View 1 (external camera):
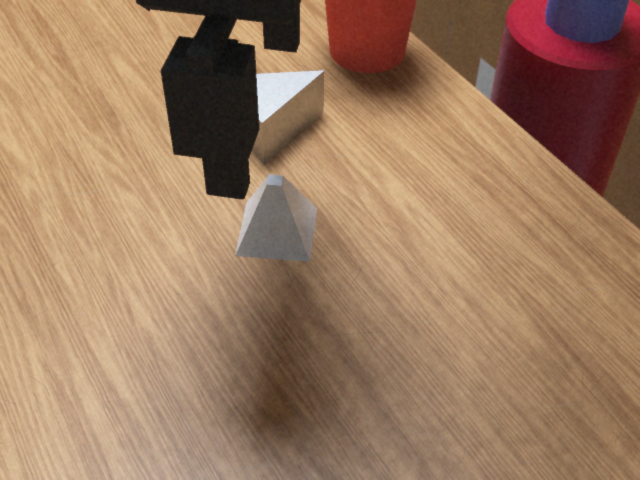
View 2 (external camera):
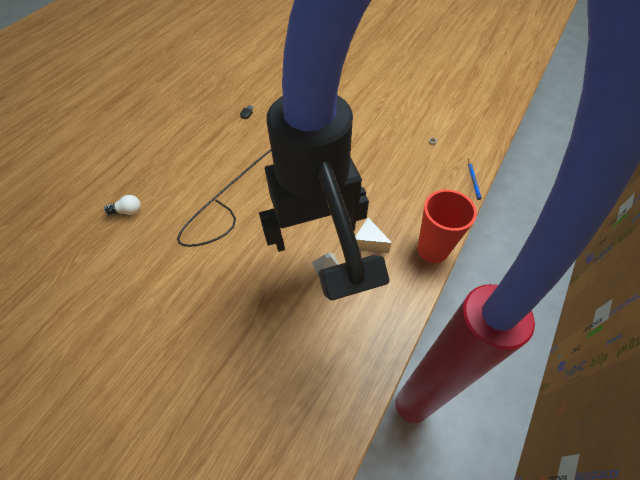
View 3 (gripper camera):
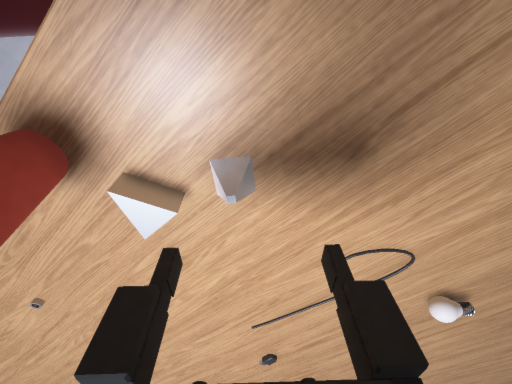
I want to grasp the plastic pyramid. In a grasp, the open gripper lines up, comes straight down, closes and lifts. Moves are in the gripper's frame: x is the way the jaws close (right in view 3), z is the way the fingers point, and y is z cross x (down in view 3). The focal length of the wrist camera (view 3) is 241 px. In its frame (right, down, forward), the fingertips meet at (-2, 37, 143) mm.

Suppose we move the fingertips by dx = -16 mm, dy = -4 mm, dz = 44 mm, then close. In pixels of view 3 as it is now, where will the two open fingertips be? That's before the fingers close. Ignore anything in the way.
(171, 205) and (286, 203)

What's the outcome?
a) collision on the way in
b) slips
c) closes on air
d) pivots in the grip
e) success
c
